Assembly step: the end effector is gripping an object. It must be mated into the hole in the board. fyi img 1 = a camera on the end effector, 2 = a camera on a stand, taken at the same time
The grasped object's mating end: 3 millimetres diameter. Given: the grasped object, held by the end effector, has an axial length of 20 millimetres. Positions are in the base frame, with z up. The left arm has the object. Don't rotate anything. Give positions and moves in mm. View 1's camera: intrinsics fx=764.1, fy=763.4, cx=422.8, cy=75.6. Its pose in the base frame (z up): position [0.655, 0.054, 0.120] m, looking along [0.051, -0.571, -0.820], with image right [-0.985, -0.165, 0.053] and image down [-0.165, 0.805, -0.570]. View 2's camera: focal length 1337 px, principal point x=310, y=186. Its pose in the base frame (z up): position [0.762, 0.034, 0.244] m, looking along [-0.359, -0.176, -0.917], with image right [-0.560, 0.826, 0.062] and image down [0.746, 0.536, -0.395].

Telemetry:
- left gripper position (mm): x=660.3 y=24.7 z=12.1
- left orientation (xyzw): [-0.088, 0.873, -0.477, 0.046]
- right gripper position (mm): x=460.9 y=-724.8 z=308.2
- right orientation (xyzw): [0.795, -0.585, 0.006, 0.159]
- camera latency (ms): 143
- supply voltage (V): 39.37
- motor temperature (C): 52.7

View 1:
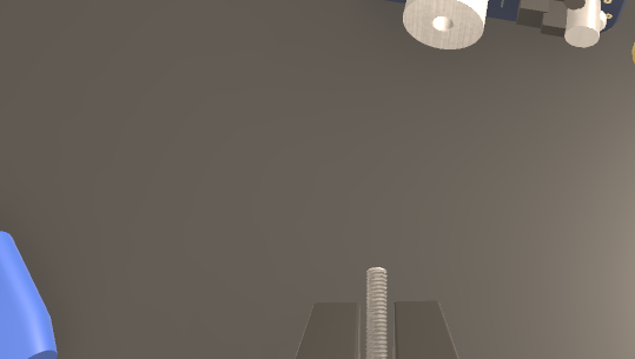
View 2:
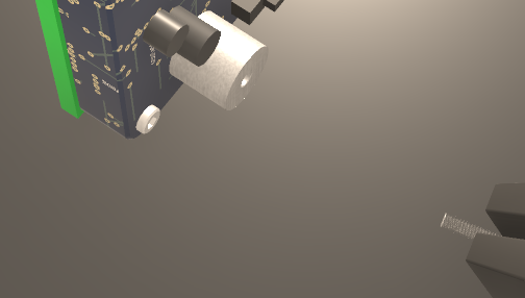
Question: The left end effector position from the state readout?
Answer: x=660.3 y=24.7 z=12.1
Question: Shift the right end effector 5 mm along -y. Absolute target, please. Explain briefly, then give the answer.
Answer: Now at x=460.9 y=-724.8 z=308.2
Move by x=0.0 y=-5.0 z=0.0
x: 460.9 + 0.0 = 460.9
y: -724.8 - 5.0 = -729.8
z: 308.2 + 0.0 = 308.2
=> x=460.9 y=-729.8 z=308.2
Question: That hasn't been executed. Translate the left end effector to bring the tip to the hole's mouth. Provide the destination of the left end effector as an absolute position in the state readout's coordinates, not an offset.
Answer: x=657.7 y=-22.2 z=12.6
